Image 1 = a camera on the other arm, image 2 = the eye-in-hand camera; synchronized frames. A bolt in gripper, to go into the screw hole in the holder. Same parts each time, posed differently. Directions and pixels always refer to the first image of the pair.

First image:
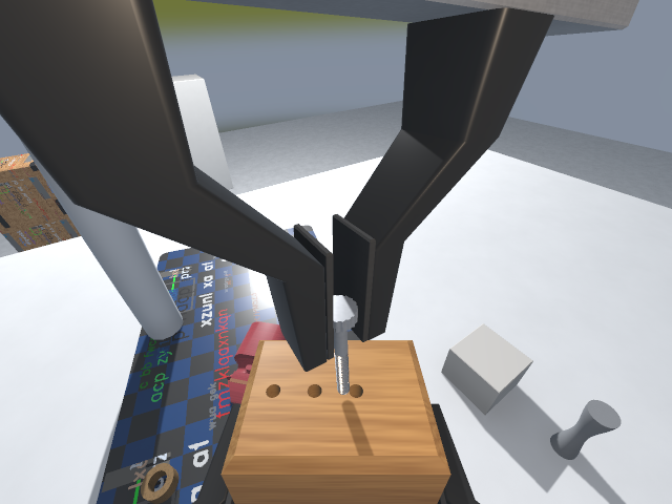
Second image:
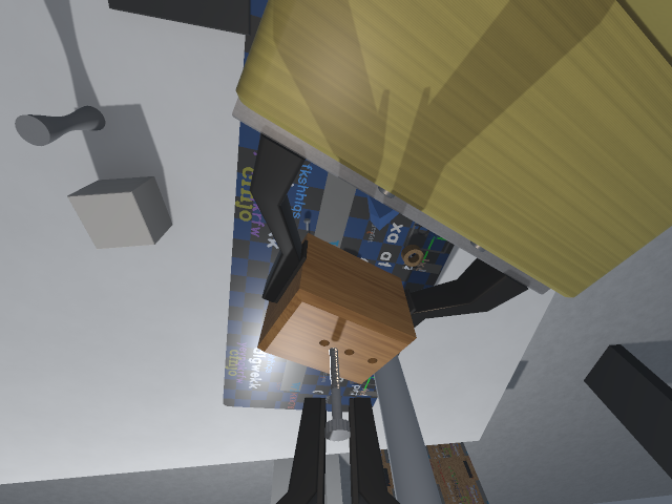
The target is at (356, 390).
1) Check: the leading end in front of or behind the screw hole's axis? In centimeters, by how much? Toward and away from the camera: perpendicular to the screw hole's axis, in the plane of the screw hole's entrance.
0.11 cm in front
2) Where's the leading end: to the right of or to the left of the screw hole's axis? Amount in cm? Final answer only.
0.30 cm left
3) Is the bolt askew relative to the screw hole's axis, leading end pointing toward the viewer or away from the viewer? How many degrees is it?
2 degrees away
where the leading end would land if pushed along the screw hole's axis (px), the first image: (343, 394)
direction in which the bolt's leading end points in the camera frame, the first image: [0.05, 0.83, 0.55]
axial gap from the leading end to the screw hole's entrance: 0.21 cm

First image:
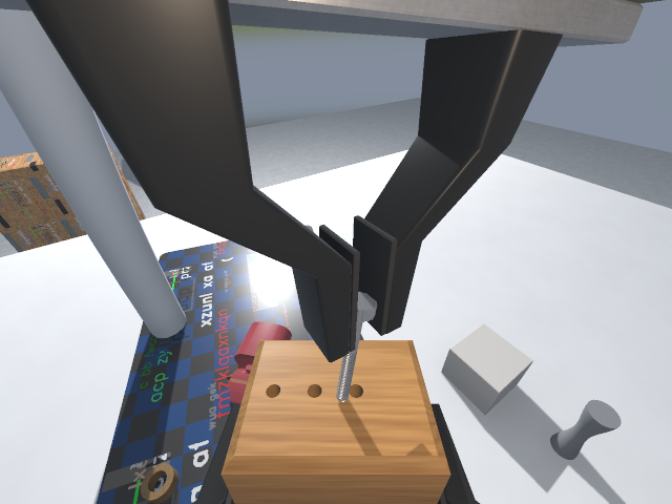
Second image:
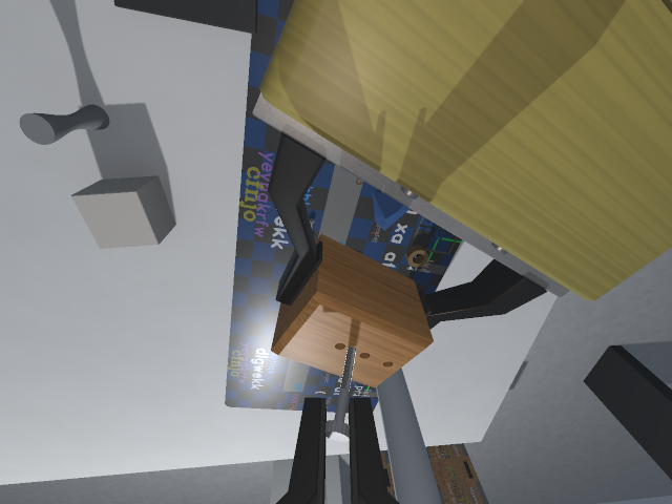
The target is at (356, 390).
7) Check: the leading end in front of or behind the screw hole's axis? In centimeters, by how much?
0.23 cm in front
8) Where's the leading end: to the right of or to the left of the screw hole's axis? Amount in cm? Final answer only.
0.33 cm left
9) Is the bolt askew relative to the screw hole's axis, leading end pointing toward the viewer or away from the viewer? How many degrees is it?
10 degrees toward
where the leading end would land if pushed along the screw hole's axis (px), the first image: (342, 398)
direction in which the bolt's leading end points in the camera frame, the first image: [-0.13, 0.92, 0.37]
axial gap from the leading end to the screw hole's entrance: 0.08 cm

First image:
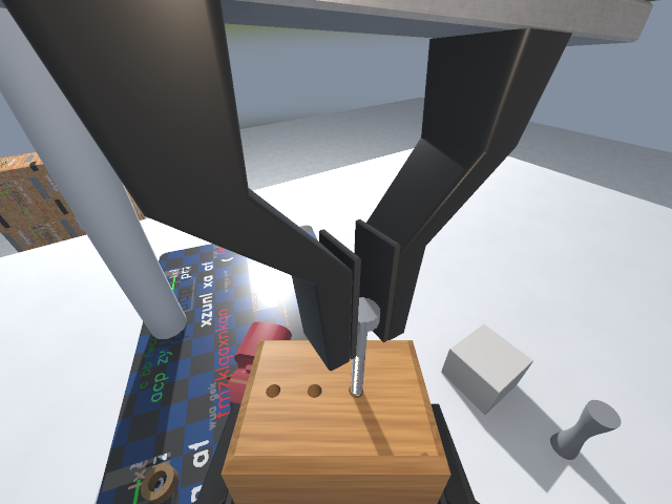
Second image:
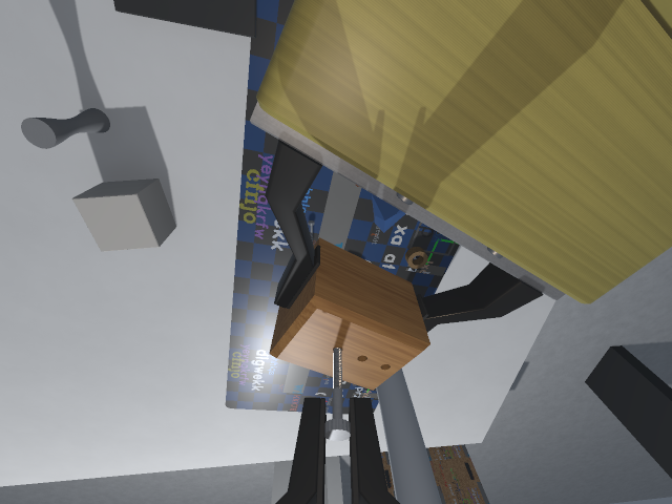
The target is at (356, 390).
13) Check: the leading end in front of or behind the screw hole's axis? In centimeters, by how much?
0.01 cm behind
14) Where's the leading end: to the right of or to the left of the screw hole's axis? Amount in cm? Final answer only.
0.01 cm right
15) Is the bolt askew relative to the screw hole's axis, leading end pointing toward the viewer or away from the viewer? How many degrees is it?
0 degrees
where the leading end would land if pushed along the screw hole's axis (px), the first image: (356, 390)
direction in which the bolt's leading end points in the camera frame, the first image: [0.00, 0.85, 0.53]
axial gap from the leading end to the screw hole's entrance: 0.02 cm

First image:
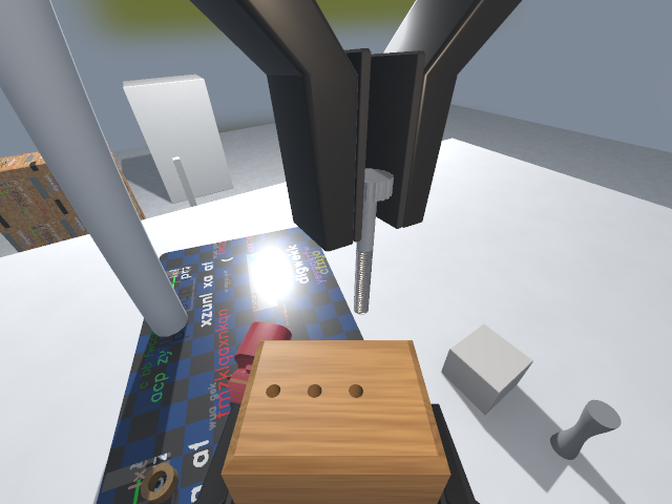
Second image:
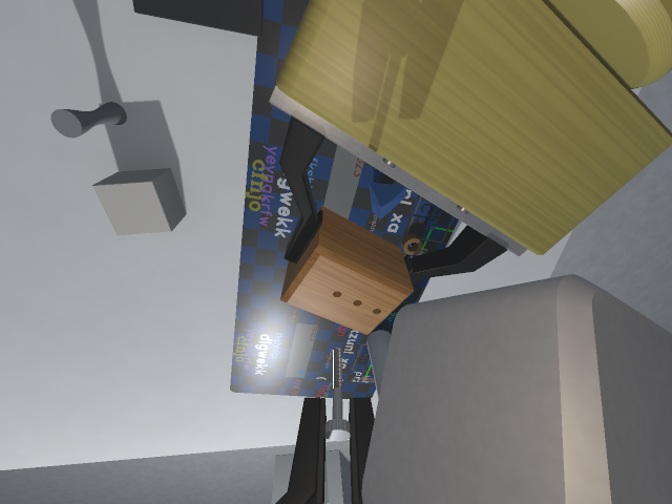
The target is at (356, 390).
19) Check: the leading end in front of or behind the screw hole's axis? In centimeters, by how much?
0.00 cm
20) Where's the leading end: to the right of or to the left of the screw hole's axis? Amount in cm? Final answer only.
0.00 cm
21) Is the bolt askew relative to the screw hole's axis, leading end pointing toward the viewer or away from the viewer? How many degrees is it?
0 degrees
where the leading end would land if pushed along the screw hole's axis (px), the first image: (356, 390)
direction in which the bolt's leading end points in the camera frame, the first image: [0.00, 0.85, 0.53]
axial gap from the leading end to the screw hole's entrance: 2.67 cm
